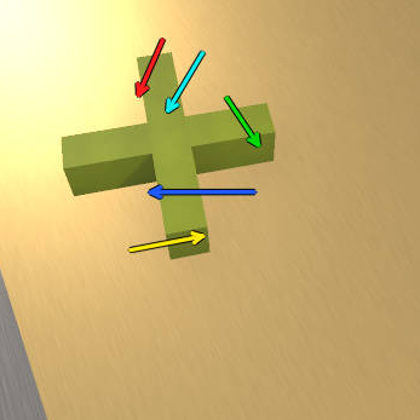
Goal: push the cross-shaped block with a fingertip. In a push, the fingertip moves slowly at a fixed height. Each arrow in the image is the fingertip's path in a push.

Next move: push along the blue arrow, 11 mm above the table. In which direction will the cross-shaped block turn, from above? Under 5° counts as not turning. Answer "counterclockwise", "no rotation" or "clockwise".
clockwise
